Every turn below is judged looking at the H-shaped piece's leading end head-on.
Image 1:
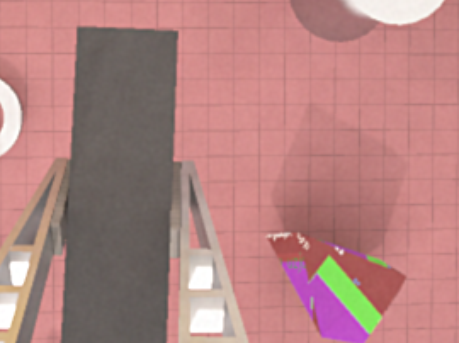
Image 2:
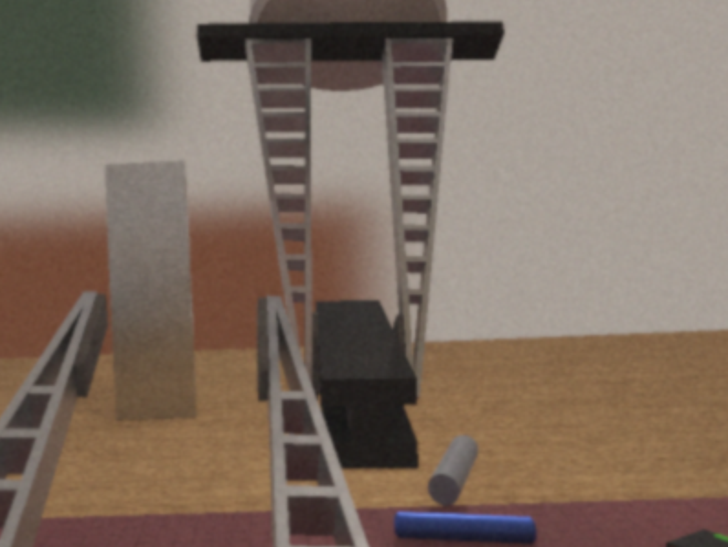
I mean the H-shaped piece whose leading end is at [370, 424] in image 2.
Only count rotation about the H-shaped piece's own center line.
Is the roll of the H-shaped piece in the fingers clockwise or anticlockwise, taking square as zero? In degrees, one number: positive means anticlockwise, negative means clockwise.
3
